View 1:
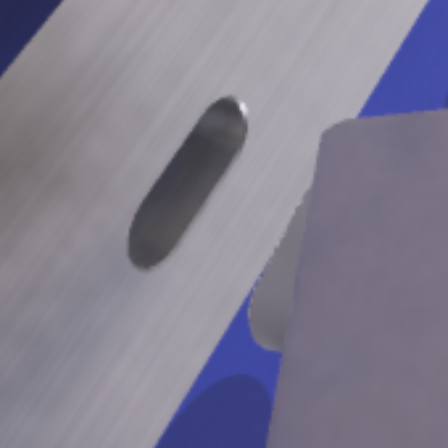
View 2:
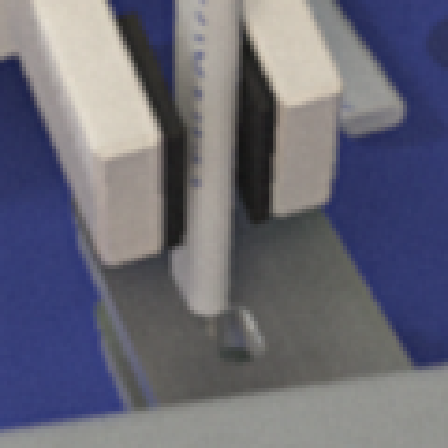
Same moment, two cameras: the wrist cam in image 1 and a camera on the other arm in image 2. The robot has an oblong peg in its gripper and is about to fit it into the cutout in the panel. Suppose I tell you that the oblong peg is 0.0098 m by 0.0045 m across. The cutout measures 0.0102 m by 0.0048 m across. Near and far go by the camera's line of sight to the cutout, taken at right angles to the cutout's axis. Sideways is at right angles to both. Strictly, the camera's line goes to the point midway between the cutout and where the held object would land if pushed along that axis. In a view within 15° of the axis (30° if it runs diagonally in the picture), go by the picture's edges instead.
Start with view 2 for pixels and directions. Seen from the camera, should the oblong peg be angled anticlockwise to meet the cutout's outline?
No

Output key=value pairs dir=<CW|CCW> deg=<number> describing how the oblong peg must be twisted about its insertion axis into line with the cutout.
dir=CW deg=1.9

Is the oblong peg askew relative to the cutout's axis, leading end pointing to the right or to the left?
left

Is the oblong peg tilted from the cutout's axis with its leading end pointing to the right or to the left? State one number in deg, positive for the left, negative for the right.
+8.8
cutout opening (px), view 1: [190, 181]
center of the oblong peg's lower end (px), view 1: [293, 255]
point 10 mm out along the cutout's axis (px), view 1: [338, 233]
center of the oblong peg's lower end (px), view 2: [199, 290]
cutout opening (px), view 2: [232, 334]
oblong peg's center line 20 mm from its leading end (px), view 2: [204, 140]
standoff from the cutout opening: 6.5 mm
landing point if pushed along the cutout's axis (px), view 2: [206, 336]
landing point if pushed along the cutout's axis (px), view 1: [199, 221]

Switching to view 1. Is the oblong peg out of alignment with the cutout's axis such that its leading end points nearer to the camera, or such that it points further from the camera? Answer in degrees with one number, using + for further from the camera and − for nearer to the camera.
+6.9
